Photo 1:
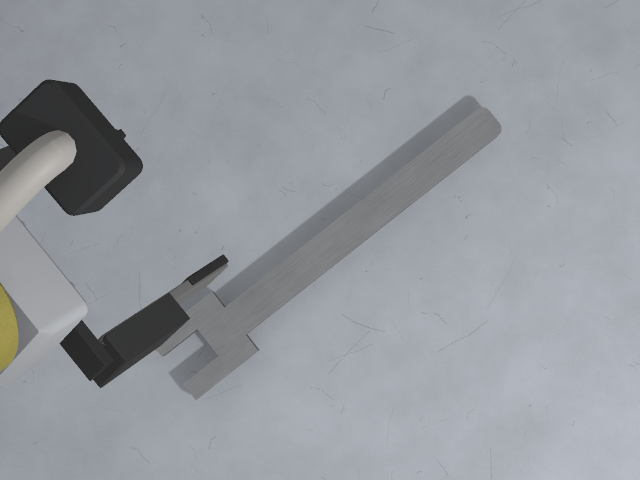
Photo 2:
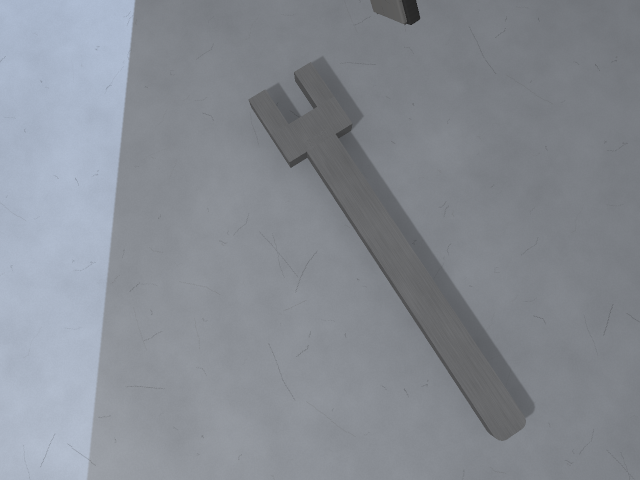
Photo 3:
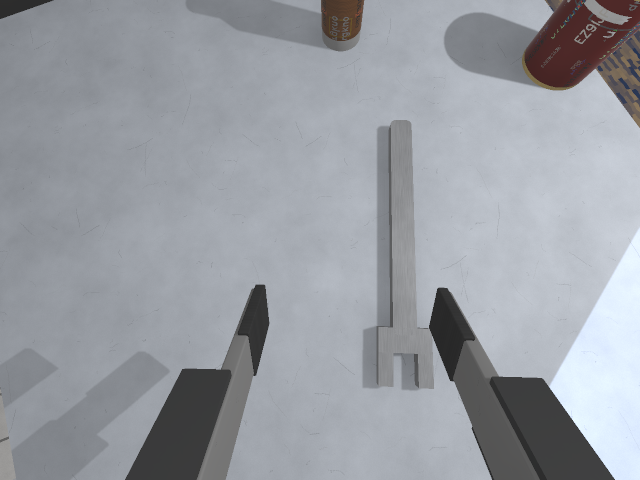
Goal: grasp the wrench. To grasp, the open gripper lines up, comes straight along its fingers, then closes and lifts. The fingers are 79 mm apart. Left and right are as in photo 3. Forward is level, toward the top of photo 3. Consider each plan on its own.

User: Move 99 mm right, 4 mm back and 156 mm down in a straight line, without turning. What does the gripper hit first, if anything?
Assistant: The wrench

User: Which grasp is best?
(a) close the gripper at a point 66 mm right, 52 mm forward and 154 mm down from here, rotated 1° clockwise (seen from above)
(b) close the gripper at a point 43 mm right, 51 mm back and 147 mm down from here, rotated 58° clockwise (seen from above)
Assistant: (a)

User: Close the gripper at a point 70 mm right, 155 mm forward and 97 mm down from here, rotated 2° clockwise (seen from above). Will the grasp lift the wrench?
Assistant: No.
